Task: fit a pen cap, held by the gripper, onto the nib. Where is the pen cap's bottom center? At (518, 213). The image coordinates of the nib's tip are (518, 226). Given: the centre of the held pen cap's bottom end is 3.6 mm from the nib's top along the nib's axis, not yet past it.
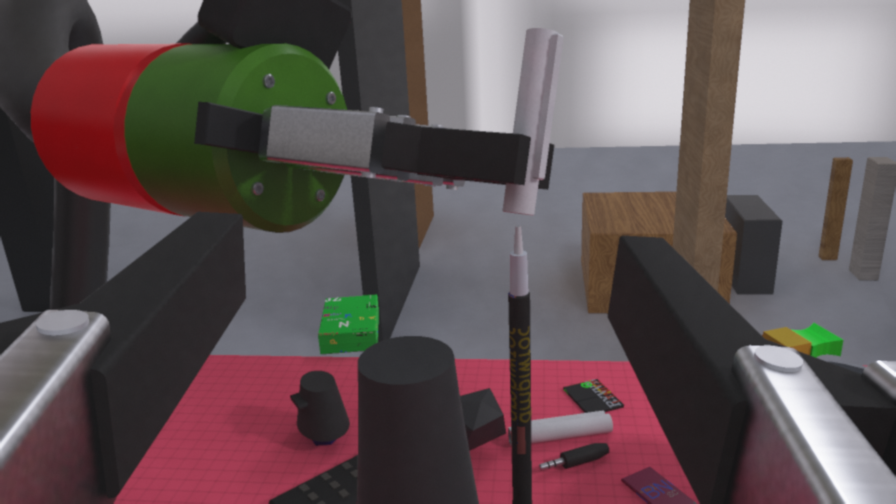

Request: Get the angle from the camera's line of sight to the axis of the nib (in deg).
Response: 71 degrees
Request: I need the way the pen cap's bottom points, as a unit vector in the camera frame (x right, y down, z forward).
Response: [-0.13, 0.99, 0.07]
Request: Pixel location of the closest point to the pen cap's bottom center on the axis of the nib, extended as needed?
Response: (517, 215)
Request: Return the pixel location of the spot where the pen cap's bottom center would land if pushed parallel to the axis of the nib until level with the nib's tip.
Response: (518, 224)
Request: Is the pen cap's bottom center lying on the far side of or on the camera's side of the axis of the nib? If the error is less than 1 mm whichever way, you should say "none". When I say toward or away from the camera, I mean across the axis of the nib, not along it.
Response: far side
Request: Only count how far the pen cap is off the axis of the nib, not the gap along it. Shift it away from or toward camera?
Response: Toward
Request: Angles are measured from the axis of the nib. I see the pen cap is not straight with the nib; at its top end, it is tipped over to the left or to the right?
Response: It is tipped to the right.
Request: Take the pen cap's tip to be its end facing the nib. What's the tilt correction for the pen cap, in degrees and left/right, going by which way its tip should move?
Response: 9° right
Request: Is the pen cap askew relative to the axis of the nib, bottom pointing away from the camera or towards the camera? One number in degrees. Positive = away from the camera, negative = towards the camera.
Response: -18
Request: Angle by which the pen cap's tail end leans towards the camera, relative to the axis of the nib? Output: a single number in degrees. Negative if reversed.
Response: -18
